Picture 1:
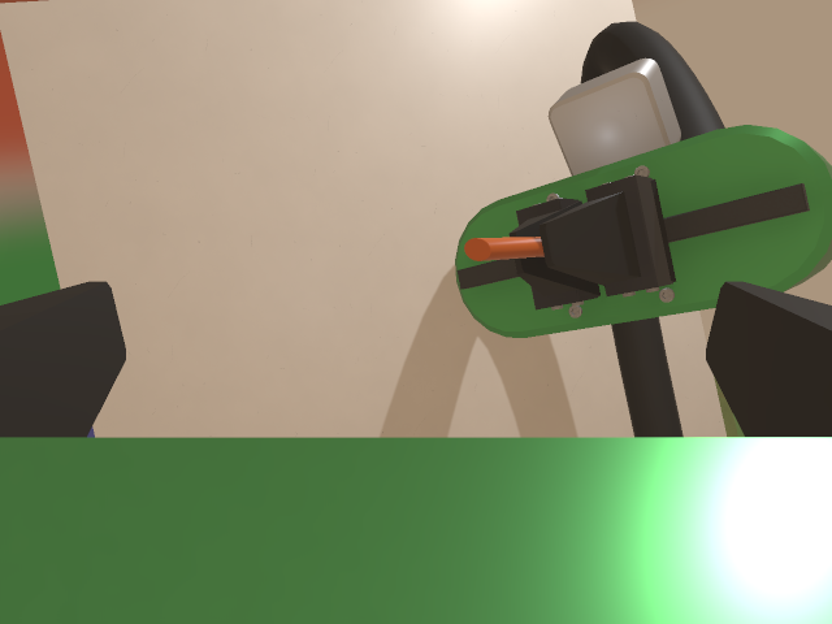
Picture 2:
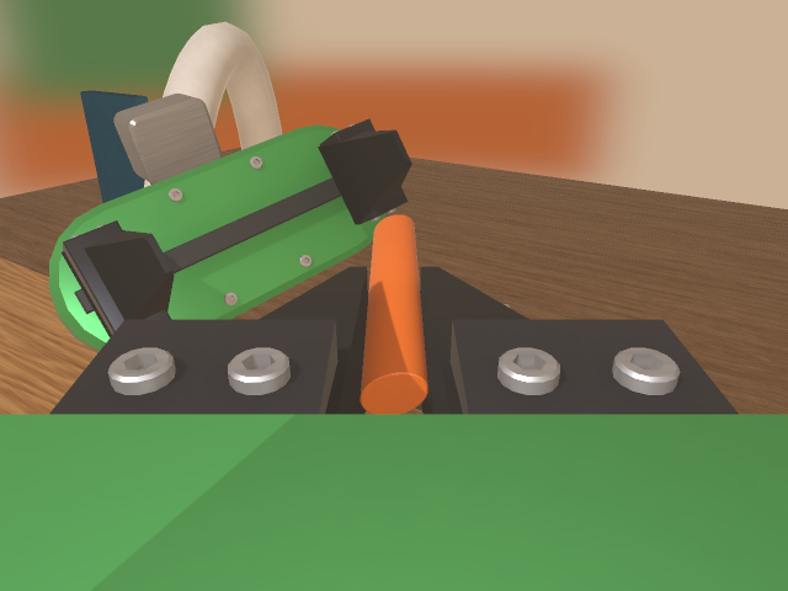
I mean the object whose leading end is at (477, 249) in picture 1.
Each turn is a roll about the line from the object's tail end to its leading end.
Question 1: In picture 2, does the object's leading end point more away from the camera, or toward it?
away

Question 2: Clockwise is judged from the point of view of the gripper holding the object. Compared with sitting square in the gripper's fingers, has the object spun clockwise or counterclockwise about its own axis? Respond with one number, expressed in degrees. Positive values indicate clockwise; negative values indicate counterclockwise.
-22.2

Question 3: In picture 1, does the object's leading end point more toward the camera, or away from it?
toward

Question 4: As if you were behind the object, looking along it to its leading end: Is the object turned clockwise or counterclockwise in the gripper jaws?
counterclockwise
